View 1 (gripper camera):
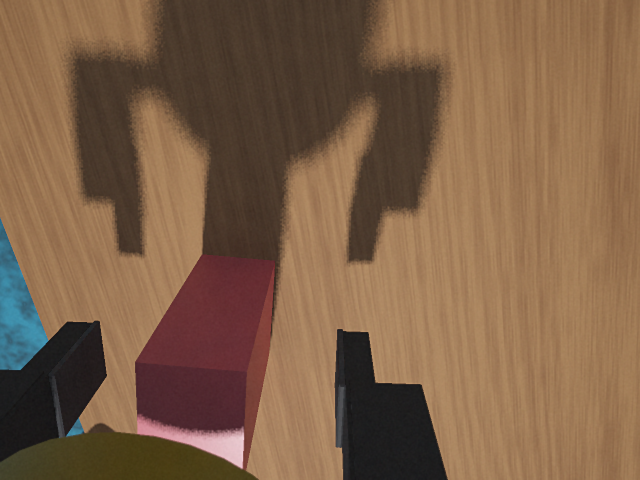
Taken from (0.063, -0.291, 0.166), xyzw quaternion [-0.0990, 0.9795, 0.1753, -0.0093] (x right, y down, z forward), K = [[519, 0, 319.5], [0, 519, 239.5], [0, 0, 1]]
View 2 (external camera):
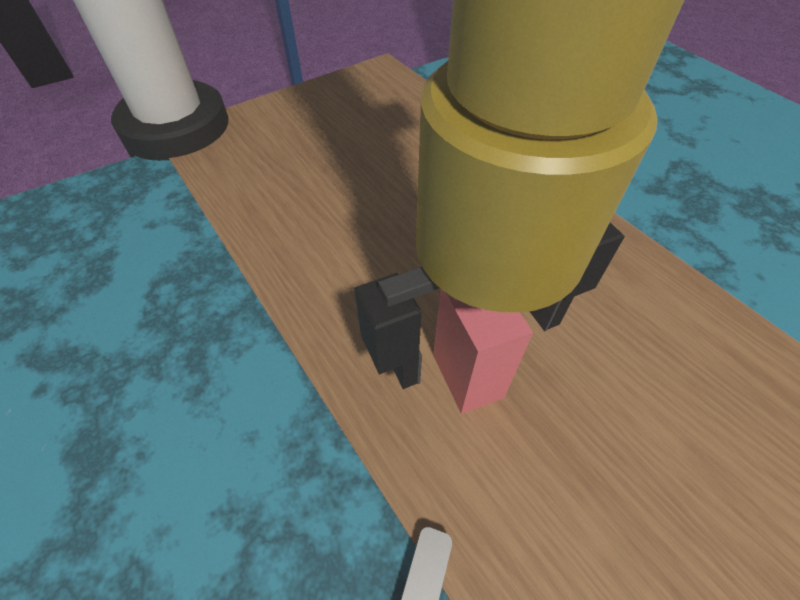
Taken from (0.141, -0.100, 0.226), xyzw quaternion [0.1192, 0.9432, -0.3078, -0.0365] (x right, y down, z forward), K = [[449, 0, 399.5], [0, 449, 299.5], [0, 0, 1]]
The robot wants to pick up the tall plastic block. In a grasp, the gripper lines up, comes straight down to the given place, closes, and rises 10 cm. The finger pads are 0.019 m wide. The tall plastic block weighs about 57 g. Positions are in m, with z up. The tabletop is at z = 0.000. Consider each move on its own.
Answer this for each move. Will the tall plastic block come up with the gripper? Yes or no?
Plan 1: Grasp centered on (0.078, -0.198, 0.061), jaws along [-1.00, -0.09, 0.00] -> Yes
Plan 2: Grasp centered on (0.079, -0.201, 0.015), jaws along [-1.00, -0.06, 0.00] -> Yes
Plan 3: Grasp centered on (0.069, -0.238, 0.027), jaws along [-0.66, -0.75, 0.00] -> No
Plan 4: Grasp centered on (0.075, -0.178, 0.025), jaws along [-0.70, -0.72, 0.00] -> No
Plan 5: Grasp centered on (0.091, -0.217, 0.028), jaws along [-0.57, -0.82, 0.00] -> No
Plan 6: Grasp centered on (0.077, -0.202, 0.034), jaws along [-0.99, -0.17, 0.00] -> Yes
